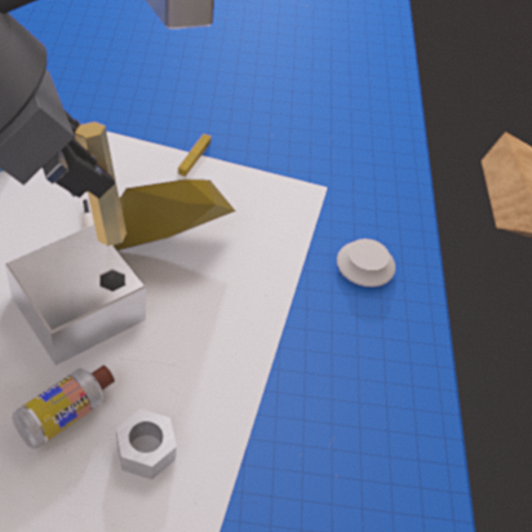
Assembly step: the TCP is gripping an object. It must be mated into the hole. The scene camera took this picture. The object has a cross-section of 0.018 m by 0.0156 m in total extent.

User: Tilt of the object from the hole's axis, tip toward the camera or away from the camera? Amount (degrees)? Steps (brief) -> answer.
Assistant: If it were straight, the object would be seen about 42° from end-on
It's seen about 54° from end-on
Its tail end leans 54 - 42 = 12° away from the camera, so its tip points toward the camera
So: Toward, 12°
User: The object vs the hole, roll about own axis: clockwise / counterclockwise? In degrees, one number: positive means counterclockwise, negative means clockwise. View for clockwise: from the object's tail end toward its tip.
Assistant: -16
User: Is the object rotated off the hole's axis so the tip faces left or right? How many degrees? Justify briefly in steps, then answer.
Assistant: Tip at (112, 237)
50 mm back along its center line: (98, 169)
If it were straight, that would be at (109, 179)
The difference has a component of 11.2 px left
At about 1.75 px/mm, that's 11.2 / 1.75 = 6.4 mm
Its tail end leans asin(6.4 / 50) = 7° that way, so its tip points right
So: Right, 7°
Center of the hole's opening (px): (112, 279)
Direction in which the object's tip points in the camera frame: [0.12, 0.82, 0.56]
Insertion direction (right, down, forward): [-0.03, 0.70, 0.71]
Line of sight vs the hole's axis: 39°
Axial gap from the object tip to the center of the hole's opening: 39.3 mm
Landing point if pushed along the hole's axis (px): (114, 278)
